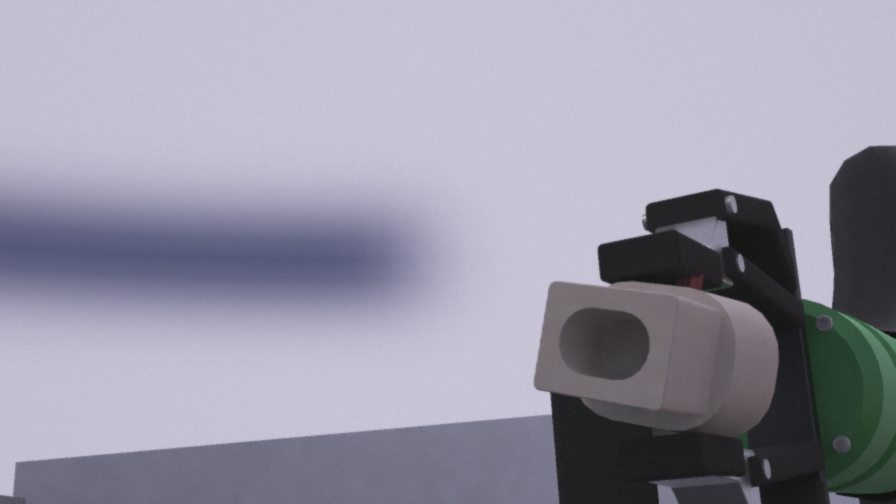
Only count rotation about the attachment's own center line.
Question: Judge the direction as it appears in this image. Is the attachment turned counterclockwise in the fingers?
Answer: No

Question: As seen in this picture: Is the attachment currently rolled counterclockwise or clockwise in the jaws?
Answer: Clockwise

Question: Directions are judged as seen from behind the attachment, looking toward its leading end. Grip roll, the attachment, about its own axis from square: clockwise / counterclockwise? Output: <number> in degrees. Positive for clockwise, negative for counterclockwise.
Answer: -16
